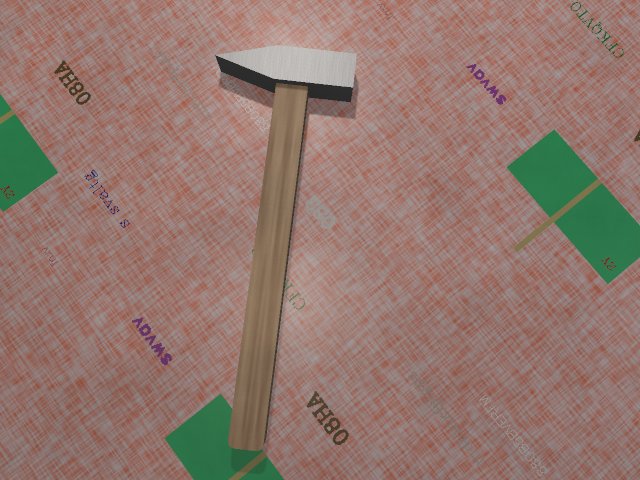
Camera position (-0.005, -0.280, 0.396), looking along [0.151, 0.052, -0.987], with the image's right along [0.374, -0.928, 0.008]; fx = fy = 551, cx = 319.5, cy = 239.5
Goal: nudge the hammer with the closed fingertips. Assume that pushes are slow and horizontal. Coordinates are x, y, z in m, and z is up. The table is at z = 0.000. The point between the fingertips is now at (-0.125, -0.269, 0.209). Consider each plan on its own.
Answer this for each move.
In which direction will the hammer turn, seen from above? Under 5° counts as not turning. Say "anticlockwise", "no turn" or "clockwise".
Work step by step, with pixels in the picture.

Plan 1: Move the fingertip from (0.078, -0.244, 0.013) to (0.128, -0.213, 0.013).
Center of mass: (295, 98)
Path: (311, 199) to (298, 122)
Looking along the push, its line passes 0.001 m left of the center of mass.
The fingertip meets that side 74° from head-on, so it slides along it, and the force ends up left of the center of mass.
That turns it clockwise.
Answer: clockwise

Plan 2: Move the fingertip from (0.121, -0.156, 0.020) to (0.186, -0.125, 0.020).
Center of mass: (295, 98)
Path: (221, 99) to (217, 7)
Looking along the push, its line passes 0.053 m left of the center of mass.
Pushing on the left turns it clockwise.
Answer: clockwise

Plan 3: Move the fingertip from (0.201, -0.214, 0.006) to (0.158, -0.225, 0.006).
Center of mass: (295, 98)
Path: (335, 42) to (328, 96)
Looking along the push, its line passes 0.024 m left of the center of mass.
Pushing on the left turns it clockwise.
Answer: clockwise

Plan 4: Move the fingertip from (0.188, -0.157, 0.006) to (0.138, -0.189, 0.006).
Center of mass: (295, 98)
Path: (260, 30) to (272, 103)
Looking along the push, its line passes 0.017 m right of the center of mass.
Pushing on the right turns it counterclockwise.
Answer: anticlockwise

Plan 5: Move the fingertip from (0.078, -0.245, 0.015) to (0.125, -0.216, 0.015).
Center of mass: (295, 98)
Path: (312, 200) to (299, 126)
The line of the push goes through the center of mass.
The fingertip meets that side 74° from head-on, so it slides along it, and the force ends up left of the center of mass.
That turns it clockwise.
Answer: clockwise
